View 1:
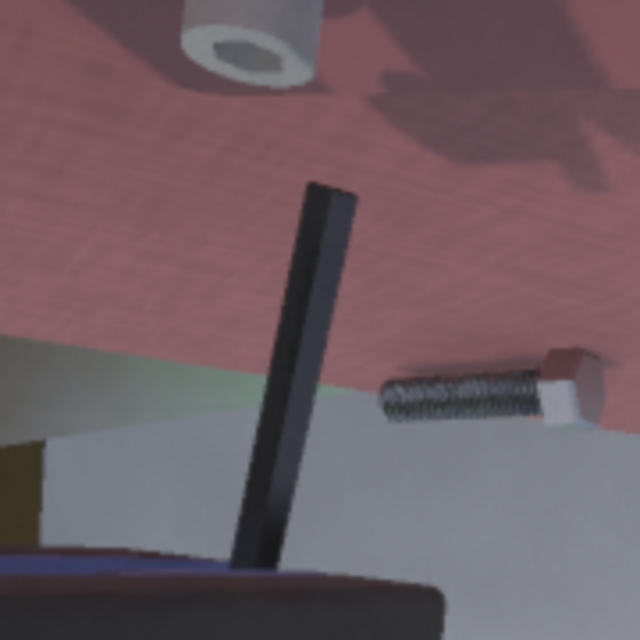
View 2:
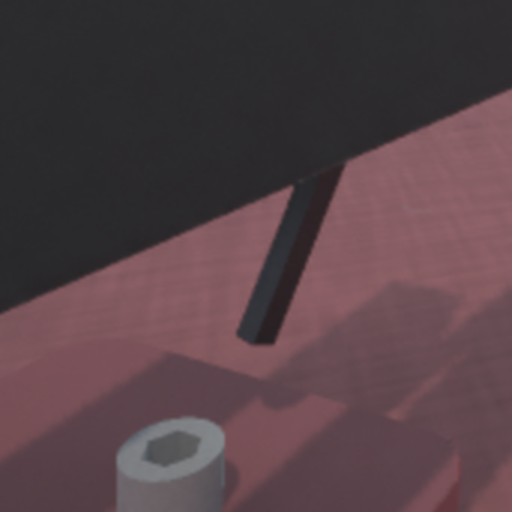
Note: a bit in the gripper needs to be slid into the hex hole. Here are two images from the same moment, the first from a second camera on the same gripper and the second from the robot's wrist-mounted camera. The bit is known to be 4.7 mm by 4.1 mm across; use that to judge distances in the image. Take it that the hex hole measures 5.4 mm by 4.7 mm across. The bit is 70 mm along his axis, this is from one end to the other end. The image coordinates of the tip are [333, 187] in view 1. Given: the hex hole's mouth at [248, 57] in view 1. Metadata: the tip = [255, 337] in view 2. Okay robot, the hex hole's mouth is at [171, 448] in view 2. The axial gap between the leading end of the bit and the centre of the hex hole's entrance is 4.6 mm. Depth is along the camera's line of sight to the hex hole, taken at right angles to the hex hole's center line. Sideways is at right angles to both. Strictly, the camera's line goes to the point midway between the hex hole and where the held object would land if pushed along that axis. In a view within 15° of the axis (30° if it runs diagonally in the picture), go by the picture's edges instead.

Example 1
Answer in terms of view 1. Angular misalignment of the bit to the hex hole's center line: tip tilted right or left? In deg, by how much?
right, 5°

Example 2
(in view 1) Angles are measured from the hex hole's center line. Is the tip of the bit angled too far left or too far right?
Too far right

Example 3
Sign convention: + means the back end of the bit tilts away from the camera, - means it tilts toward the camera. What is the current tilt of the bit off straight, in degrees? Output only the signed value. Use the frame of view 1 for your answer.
+18

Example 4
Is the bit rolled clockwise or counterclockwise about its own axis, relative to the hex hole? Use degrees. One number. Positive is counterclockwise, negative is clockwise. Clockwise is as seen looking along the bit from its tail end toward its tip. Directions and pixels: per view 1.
0

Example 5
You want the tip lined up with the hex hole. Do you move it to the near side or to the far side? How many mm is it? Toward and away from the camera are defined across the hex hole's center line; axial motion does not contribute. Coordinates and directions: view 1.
near side, 10.0 mm
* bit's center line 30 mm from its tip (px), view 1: [258, 545]
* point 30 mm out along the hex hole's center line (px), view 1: [198, 488]
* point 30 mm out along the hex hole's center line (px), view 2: [177, 140]
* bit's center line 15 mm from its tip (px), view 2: [309, 202]
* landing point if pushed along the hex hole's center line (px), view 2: [254, 377]
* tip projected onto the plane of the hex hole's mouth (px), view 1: [340, 129]
